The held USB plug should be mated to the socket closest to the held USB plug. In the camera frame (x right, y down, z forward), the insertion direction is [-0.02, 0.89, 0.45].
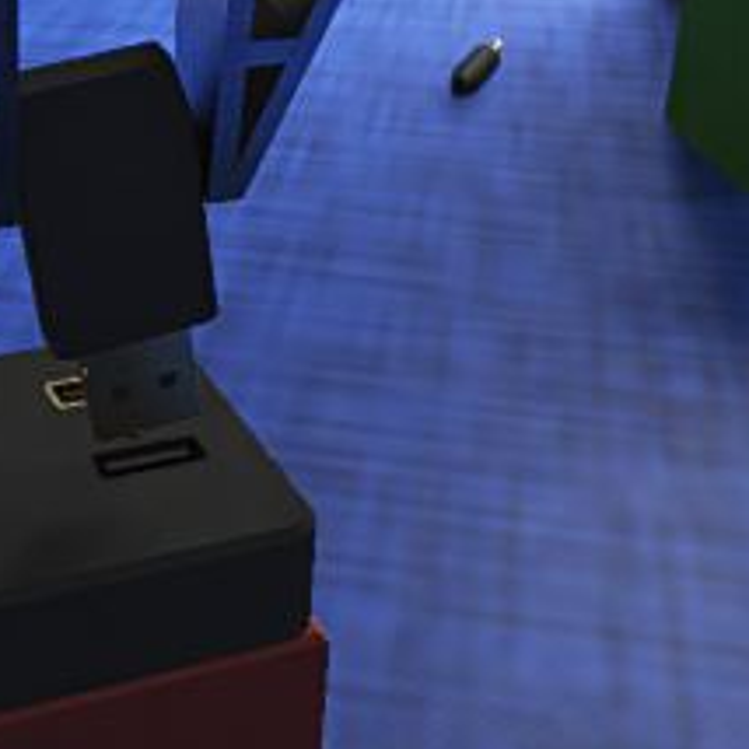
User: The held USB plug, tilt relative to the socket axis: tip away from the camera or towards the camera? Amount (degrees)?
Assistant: Away, 3°
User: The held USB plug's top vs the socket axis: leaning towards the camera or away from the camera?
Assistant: Towards
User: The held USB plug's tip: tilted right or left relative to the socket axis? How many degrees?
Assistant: Right, 8°
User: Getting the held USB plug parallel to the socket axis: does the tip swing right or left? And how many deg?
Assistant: Left, 8°
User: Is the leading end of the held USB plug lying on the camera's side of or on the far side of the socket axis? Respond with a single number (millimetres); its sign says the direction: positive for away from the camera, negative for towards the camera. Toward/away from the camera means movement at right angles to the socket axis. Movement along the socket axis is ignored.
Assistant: -2
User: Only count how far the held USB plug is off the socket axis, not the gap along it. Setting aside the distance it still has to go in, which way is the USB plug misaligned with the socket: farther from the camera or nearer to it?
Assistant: Nearer
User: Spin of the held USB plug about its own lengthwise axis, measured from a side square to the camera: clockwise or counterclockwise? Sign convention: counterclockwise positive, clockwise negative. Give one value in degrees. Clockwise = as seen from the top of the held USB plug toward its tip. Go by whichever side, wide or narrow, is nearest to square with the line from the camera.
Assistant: 10
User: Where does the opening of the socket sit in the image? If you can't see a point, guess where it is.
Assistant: (149, 457)
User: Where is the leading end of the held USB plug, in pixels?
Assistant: (146, 419)
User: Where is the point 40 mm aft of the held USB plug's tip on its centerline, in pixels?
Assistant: (88, 80)
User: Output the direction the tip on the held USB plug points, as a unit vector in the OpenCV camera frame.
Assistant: [0.12, 0.86, 0.50]
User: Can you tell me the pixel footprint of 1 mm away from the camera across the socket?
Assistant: 4.9
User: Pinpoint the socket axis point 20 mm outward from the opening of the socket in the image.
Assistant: (151, 299)
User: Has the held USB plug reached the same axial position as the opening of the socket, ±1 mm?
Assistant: No
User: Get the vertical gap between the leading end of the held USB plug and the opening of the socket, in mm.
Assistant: 7 mm
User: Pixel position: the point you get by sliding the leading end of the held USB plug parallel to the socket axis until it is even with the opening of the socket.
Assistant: (145, 469)
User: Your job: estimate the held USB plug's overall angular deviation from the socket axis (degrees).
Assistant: 9°
